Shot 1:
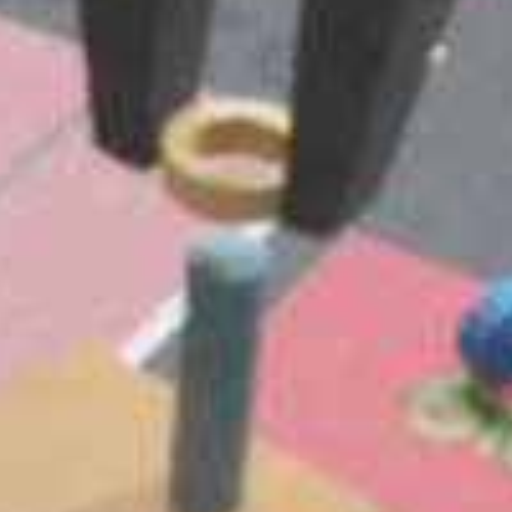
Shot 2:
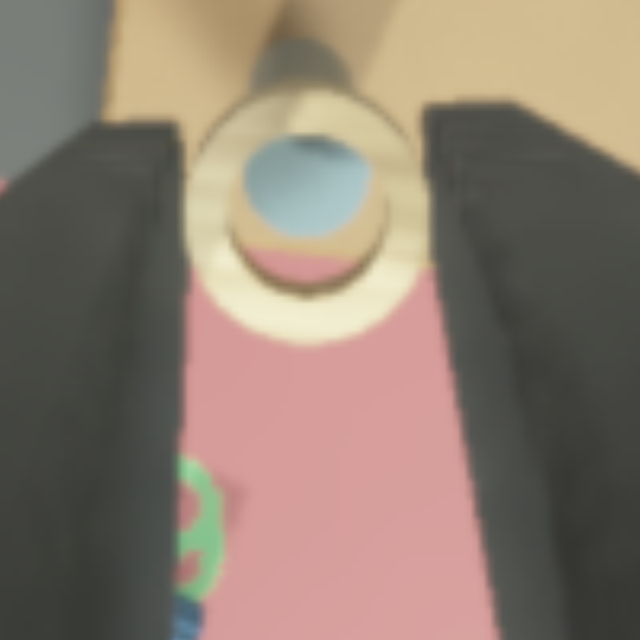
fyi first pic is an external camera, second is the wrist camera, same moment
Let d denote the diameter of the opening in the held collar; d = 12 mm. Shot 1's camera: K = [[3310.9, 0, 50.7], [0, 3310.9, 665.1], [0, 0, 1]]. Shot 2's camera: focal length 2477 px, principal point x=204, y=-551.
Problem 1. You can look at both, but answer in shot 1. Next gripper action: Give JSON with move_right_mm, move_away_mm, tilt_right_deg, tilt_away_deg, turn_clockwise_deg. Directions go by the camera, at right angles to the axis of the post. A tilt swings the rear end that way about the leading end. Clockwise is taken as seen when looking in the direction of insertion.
{"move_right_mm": -0.1, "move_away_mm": 0.1, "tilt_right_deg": 0, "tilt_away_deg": 0, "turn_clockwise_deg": 0}
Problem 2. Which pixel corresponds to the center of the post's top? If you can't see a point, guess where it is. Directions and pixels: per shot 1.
x=229, y=255
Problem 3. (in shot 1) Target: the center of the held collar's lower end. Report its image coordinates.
x=236, y=183
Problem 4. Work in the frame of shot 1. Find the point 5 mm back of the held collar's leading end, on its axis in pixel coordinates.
x=239, y=148
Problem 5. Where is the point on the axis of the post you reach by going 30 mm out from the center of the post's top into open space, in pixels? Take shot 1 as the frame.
x=250, y=40
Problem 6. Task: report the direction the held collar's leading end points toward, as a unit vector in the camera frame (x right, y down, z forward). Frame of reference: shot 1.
[-0.05, 0.74, 0.68]
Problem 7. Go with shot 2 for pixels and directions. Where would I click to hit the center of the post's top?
x=305, y=172
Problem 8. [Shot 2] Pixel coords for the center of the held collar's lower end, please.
x=306, y=199
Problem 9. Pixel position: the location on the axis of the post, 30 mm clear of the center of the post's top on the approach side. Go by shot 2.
x=311, y=261
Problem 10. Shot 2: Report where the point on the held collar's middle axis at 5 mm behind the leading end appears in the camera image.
x=307, y=214
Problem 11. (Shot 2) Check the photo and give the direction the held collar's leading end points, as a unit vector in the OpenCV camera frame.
[0.03, 0.09, 1.00]
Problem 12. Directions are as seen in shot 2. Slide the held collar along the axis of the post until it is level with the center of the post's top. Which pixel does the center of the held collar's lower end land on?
x=304, y=171
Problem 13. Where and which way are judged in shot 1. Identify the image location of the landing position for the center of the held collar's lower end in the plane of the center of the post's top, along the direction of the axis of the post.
x=229, y=255
